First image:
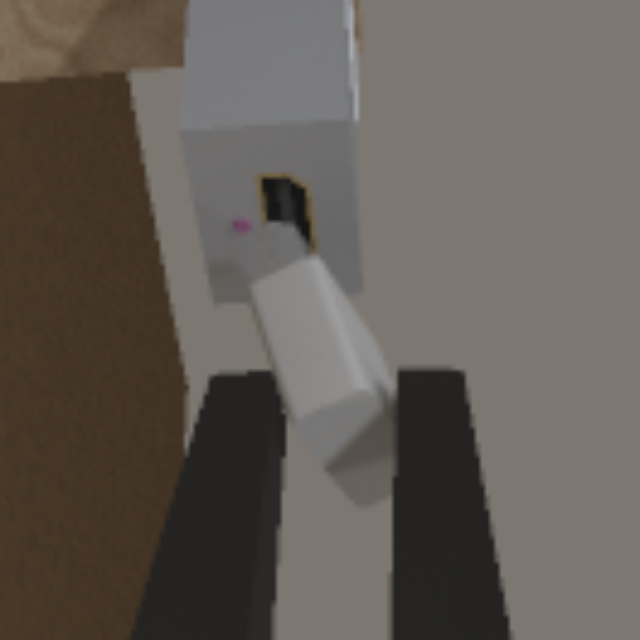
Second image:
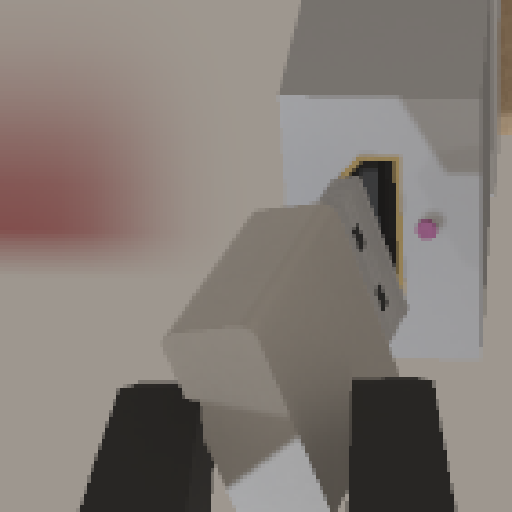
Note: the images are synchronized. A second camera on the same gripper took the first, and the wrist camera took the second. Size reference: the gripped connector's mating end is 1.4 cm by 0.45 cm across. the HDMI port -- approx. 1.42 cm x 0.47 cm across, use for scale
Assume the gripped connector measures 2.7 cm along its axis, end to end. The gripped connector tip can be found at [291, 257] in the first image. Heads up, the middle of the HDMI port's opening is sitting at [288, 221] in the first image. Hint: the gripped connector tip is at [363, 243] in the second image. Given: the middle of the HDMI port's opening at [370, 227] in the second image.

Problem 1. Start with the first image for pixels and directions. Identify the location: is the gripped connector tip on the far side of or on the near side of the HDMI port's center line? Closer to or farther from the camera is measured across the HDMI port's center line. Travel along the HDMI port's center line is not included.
far side
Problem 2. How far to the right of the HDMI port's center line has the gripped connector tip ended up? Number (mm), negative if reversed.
0.3
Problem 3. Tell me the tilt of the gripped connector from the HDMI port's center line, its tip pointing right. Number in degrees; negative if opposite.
-14
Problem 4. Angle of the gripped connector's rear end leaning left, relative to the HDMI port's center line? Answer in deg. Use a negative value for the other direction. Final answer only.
-14
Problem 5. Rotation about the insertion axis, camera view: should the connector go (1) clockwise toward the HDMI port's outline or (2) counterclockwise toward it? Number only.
1
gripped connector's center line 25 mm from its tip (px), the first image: [355, 433]
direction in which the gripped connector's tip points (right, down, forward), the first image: [-0.35, -0.72, 0.60]
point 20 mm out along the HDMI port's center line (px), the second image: [350, 360]
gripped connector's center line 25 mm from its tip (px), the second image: [259, 414]
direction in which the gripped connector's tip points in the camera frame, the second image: [0.26, -0.55, 0.79]
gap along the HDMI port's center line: 4.5 mm
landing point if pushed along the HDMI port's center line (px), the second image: [367, 216]
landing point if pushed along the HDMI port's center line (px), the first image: [291, 227]
